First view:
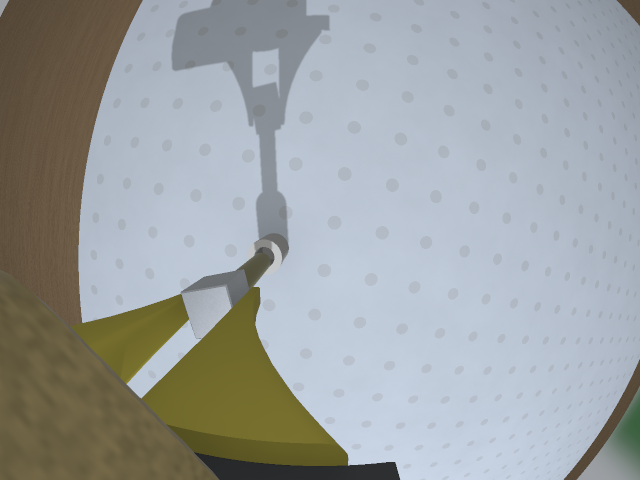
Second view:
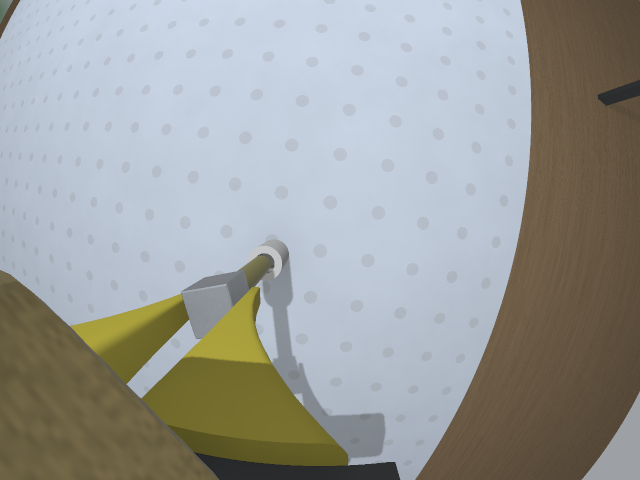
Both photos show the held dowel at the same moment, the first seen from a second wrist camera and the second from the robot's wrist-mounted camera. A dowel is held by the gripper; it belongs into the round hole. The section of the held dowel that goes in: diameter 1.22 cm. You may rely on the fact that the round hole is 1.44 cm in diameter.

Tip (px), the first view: (261, 261)
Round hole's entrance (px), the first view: (264, 257)
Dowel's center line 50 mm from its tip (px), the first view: (240, 283)
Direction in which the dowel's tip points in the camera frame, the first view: [0.00, -0.13, 0.99]
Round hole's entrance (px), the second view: (264, 263)
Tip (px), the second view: (261, 264)
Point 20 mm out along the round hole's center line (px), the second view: (258, 269)
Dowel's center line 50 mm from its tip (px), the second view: (240, 284)
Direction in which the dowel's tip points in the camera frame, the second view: [0.00, -0.10, 0.99]
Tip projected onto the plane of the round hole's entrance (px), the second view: (264, 261)
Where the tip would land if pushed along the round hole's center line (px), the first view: (264, 259)
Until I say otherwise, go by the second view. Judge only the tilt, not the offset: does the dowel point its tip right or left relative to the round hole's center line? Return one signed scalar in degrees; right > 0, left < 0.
0
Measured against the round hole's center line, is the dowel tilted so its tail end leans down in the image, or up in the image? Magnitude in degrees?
0°
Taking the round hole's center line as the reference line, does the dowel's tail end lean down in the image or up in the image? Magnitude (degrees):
0°
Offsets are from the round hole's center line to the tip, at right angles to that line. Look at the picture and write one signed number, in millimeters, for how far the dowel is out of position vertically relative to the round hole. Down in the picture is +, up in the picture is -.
-1.1 mm
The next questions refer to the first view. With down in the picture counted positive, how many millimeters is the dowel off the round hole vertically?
1.1 mm
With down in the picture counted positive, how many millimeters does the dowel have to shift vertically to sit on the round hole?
-1.1 mm
